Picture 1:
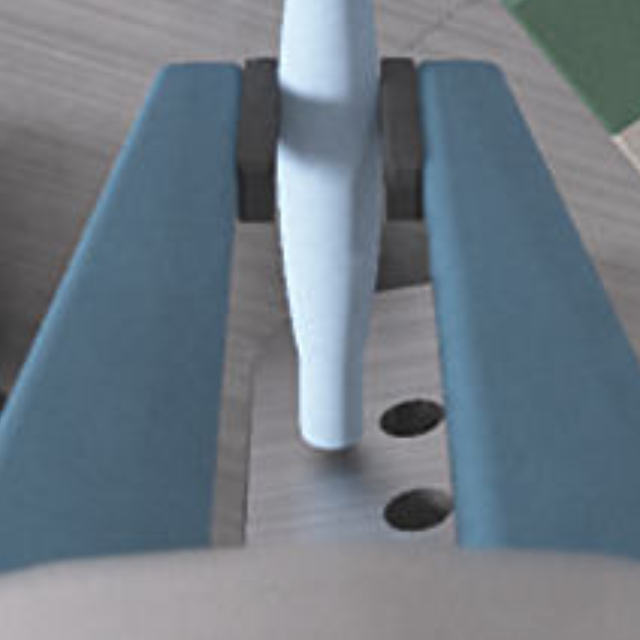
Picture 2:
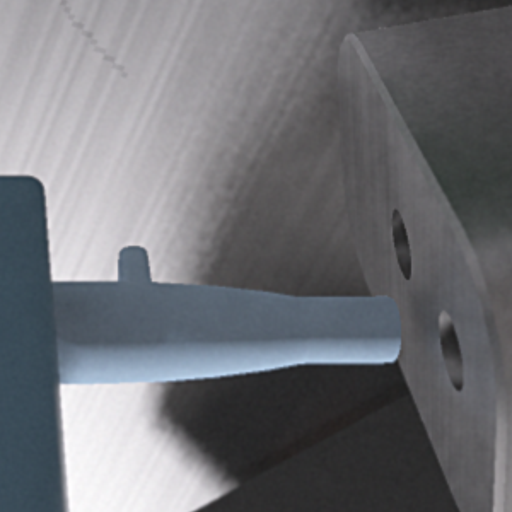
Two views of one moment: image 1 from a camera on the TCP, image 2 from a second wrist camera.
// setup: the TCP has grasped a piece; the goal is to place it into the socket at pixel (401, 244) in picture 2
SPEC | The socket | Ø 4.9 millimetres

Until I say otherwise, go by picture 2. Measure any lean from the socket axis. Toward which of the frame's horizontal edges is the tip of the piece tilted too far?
Toward the bottom edge

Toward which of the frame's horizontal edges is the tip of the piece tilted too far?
Toward the bottom edge

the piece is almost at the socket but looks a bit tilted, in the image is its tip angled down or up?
its tip is angled down.

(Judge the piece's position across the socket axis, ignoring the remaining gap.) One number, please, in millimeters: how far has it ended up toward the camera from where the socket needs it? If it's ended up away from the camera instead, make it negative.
-2.1 mm

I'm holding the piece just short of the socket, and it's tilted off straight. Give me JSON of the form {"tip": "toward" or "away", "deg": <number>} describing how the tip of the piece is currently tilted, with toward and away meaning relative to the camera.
{"tip": "away", "deg": 6}

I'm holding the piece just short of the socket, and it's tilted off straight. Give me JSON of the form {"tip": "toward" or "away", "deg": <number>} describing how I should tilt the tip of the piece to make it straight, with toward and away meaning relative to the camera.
{"tip": "toward", "deg": 6}

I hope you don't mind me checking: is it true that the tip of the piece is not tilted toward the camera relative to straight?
Yes

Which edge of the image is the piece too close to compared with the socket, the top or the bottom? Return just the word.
bottom
